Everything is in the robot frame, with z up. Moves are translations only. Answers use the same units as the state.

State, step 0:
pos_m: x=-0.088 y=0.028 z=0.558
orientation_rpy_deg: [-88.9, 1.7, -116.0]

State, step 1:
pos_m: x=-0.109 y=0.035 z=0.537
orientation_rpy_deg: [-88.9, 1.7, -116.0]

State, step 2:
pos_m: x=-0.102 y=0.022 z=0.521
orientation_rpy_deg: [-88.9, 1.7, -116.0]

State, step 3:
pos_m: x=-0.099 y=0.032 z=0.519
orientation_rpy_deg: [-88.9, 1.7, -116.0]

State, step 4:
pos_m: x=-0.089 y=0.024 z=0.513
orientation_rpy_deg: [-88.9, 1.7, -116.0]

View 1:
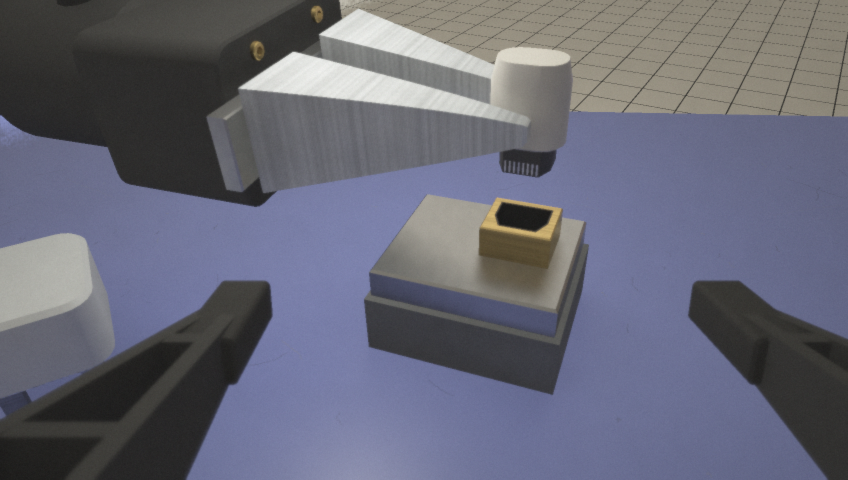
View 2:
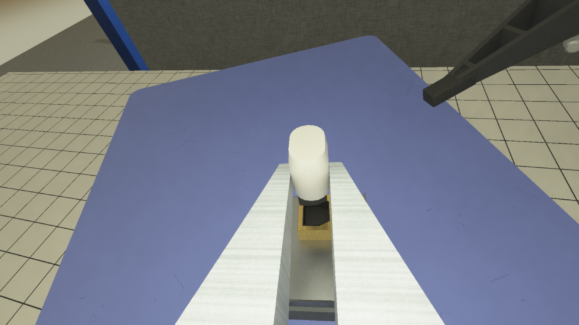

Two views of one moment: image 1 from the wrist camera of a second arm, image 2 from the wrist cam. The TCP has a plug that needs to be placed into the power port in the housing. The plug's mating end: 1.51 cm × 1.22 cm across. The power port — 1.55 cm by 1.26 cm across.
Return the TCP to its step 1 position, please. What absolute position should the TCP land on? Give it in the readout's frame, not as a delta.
x=-0.109 y=0.035 z=0.537

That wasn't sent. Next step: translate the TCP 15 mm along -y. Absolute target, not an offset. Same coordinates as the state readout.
x=-0.089 y=0.009 z=0.513
